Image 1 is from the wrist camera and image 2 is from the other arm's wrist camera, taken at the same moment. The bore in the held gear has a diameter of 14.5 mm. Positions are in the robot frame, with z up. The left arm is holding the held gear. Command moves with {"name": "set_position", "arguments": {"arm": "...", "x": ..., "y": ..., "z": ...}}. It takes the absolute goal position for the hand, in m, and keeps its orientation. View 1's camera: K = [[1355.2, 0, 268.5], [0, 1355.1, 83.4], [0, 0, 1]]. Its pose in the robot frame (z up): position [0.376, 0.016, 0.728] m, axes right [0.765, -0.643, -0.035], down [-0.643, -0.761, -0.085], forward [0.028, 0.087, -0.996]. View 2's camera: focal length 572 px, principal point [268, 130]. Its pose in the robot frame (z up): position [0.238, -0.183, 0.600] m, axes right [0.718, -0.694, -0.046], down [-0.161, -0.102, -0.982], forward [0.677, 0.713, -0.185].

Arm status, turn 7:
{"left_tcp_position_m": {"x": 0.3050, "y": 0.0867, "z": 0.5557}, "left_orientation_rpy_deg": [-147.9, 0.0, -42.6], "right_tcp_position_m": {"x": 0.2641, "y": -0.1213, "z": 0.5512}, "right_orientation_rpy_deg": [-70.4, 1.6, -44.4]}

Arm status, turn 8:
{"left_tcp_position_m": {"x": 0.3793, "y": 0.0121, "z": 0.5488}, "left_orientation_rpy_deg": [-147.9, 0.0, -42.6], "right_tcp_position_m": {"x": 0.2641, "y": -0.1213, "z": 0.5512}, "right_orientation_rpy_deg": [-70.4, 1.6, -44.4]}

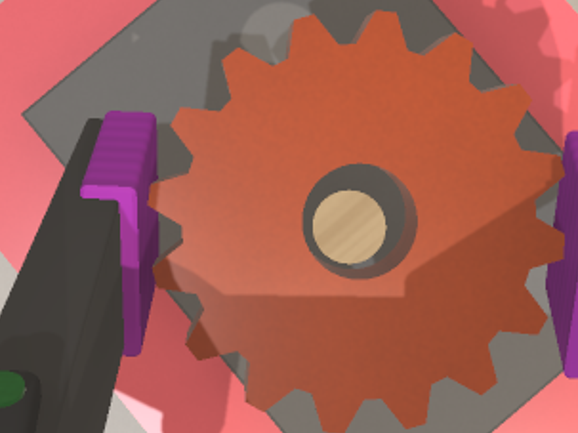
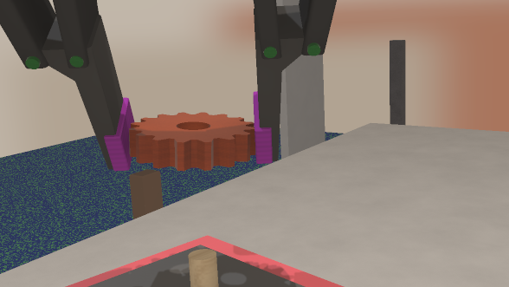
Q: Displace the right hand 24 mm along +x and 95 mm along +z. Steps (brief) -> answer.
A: Now at {"x": 0.2641, "y": -0.1213, "z": 0.5512}
Move by {"x": 0.0240, "y": 0.0000, "z": 0.0950}
x: 0.2641 + 0.0240 = 0.2881
y: -0.1213 + 0.0000 = -0.1213
z: 0.5512 + 0.0950 = 0.6462
Answer: {"name": "set_position", "arguments": {"arm": "right", "x": 0.2881, "y": -0.1213, "z": 0.6462}}
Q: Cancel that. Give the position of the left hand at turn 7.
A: {"x": 0.3050, "y": 0.0867, "z": 0.5557}
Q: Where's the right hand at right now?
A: {"x": 0.2641, "y": -0.1213, "z": 0.5512}
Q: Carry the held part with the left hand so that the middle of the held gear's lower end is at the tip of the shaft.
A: {"name": "set_position", "arguments": {"arm": "left", "x": 0.3783, "y": 0.0096, "z": 0.5034}}
